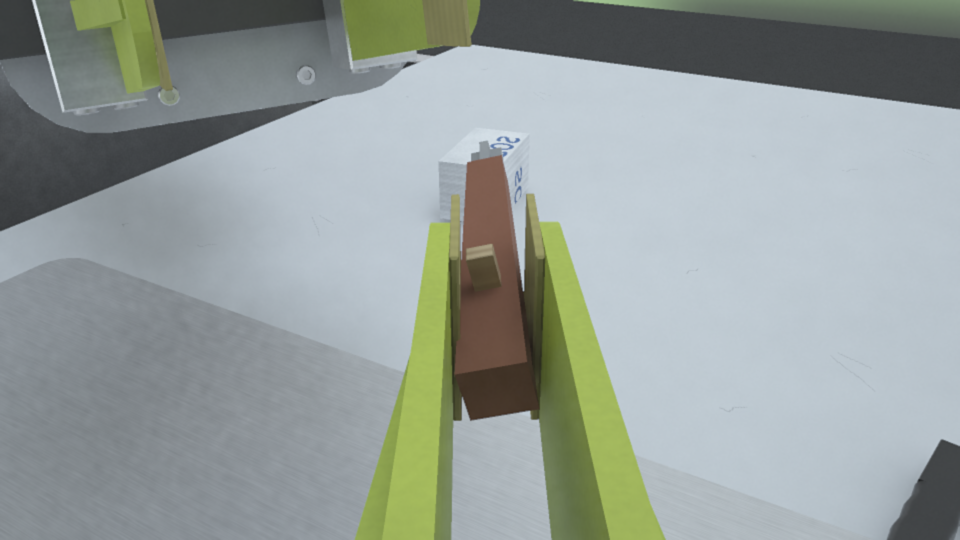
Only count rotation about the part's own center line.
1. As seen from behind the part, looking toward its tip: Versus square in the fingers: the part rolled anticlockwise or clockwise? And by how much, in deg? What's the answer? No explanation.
13 degrees anticlockwise

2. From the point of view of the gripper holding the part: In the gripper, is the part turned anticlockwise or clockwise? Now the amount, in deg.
13 degrees anticlockwise

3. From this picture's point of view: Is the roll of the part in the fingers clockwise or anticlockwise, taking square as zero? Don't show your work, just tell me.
Anticlockwise
